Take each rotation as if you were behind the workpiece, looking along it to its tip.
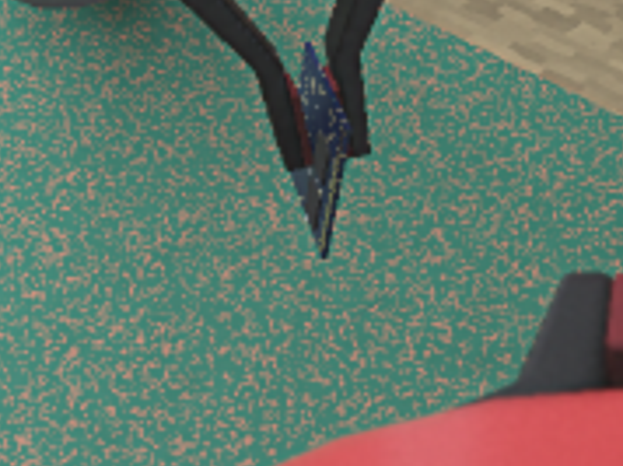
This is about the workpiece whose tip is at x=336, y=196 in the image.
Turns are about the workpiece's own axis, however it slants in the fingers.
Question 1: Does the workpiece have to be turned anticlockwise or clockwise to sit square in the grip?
clockwise
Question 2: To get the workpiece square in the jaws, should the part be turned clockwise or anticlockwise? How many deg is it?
clockwise, 20°
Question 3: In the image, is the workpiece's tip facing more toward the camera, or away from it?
toward
